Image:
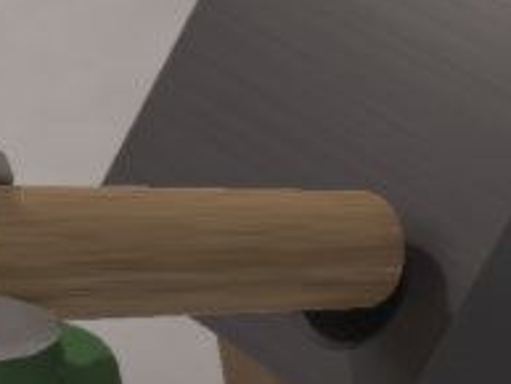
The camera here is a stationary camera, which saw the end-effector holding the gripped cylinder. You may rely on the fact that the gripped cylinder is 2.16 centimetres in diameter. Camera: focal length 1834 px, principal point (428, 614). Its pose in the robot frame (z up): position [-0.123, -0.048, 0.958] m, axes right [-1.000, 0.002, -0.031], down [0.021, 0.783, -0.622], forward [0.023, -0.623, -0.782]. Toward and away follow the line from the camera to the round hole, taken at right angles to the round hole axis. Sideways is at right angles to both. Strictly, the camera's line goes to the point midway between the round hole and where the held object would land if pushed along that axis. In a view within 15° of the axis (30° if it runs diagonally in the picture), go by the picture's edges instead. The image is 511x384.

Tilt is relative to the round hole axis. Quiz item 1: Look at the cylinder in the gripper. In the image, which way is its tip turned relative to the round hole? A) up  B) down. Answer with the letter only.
A

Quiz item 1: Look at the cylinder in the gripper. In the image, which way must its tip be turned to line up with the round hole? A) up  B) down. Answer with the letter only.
B

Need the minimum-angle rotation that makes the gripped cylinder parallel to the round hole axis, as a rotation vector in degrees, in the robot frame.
[12, -17, 4]
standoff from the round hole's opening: 6.1 mm
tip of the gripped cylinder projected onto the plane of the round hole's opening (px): (378, 257)
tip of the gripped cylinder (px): (363, 249)

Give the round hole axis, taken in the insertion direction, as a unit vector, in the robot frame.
[-0.44, -0.47, -0.76]
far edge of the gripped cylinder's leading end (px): (325, 228)

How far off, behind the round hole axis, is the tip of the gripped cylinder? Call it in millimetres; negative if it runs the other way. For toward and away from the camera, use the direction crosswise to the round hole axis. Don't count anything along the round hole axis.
-4.5

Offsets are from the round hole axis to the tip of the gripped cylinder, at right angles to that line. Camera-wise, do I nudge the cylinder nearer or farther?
farther

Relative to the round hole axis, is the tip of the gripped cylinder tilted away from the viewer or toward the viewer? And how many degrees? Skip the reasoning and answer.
7 deg toward

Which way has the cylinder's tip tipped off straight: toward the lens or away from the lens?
Toward the lens, by 7°.

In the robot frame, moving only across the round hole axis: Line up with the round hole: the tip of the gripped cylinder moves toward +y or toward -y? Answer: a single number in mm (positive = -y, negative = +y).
-0.8

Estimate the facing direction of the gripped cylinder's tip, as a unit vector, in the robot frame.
[-0.67, -0.57, -0.49]
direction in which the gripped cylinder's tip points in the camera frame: [0.68, -0.15, 0.72]
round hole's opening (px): (346, 278)
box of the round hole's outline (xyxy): [293, 217, 401, 340]
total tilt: 21 deg
